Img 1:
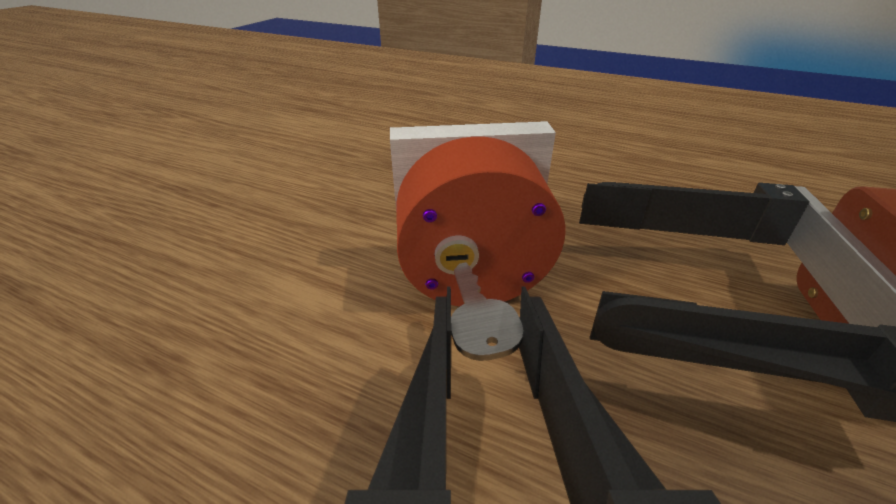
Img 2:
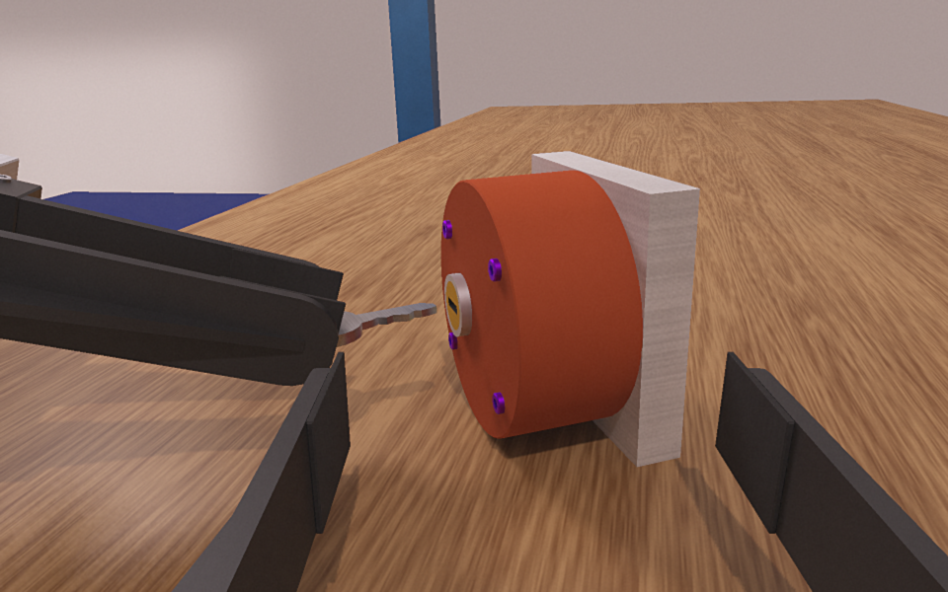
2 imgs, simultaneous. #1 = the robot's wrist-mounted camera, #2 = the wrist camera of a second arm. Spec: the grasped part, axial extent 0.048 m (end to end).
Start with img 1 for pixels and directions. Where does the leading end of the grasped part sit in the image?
(463, 265)

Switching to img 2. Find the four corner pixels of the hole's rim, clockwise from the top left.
(448, 296), (457, 306), (457, 315), (448, 304)

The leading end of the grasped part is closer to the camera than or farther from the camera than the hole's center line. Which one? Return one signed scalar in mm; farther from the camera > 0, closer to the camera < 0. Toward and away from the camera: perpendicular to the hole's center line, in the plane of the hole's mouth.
-2

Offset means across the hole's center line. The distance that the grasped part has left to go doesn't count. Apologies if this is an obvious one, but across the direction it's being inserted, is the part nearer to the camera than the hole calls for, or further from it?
nearer

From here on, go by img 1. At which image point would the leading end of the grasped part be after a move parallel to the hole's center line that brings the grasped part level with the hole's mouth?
(461, 256)

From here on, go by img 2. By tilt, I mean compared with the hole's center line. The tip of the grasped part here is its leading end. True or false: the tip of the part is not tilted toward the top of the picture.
False

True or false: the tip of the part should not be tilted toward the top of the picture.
True

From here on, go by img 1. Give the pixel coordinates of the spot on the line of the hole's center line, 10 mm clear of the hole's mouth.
(460, 272)

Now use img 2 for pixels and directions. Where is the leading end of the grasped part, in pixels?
(435, 308)

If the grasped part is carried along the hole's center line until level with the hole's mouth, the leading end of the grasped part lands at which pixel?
(454, 305)

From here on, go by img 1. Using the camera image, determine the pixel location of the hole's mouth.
(457, 257)

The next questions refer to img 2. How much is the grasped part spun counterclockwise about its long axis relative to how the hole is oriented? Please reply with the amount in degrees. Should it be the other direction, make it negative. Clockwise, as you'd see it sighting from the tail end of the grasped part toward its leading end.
+4

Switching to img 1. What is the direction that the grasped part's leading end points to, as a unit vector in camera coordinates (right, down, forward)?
[-0.21, -0.61, 0.76]

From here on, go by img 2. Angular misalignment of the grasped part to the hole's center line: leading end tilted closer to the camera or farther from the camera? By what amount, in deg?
farther, 5°

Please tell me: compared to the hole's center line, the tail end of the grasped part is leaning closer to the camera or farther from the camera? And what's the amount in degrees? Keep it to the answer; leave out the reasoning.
closer, 5°

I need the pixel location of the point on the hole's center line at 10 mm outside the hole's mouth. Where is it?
(420, 310)

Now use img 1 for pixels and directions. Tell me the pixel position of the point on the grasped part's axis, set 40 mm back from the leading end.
(489, 338)

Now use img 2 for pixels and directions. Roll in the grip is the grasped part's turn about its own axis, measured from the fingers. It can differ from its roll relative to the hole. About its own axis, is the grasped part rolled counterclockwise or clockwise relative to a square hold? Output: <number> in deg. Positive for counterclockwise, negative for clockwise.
+4

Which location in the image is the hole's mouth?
(452, 305)

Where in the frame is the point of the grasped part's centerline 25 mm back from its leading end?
(352, 324)

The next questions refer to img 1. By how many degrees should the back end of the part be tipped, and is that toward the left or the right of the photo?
6°, toward the left.

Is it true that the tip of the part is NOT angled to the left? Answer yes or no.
no

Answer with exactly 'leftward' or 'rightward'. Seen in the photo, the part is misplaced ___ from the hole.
rightward
